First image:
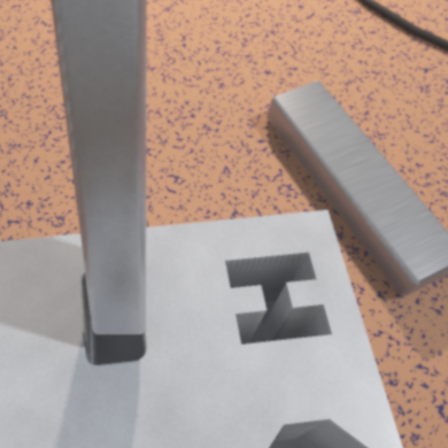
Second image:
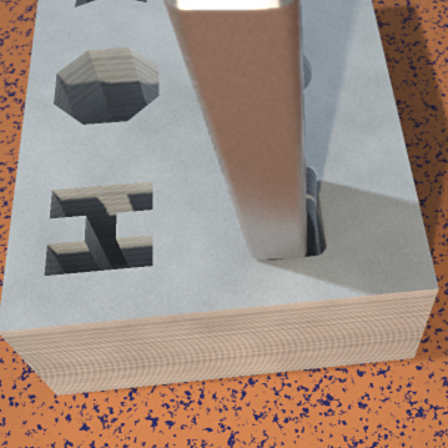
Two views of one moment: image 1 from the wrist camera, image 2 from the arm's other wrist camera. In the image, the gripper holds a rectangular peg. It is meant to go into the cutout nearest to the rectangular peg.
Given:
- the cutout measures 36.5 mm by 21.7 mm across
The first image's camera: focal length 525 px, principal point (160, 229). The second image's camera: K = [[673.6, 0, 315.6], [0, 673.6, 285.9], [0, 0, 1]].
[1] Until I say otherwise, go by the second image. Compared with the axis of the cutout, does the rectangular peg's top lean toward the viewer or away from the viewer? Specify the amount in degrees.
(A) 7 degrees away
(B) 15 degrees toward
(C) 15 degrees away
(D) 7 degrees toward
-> B

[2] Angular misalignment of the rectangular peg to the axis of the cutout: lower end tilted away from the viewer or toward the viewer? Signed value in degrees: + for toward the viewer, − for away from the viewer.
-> -15

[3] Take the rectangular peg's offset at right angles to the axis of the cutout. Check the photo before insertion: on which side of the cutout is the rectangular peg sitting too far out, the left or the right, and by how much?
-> The left, 3.5 mm

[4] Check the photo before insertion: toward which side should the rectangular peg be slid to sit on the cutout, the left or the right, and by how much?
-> The right, 3.5 mm

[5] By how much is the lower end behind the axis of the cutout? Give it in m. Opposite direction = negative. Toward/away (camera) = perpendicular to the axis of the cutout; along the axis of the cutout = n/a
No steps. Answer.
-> -0.0040

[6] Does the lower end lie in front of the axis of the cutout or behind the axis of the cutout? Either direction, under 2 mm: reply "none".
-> in front

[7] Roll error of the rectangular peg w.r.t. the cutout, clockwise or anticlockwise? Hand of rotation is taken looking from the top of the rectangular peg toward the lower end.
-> clockwise

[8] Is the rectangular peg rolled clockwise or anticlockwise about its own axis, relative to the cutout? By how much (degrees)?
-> clockwise, 6 degrees

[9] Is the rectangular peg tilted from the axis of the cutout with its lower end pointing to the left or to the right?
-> right

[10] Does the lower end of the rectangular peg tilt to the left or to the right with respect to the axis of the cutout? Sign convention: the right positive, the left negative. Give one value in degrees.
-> 2
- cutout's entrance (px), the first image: (112, 313)
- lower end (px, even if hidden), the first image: (120, 296)
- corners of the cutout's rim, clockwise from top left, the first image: (81, 271), (137, 265), (147, 359), (85, 366)
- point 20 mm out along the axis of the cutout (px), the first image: (108, 293)
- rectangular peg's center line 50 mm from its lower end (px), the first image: (115, 193)
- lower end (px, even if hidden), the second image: (278, 210)
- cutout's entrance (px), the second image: (288, 210)
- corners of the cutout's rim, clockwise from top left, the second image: (252, 169), (314, 164), (327, 253), (260, 259)
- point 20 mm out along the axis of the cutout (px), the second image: (287, 172)
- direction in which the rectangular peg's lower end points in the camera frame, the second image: [0.00, 0.23, 0.97]
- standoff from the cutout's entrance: 0.0060 m
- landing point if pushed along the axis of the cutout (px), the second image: (278, 220)
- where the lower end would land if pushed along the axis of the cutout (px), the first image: (121, 302)
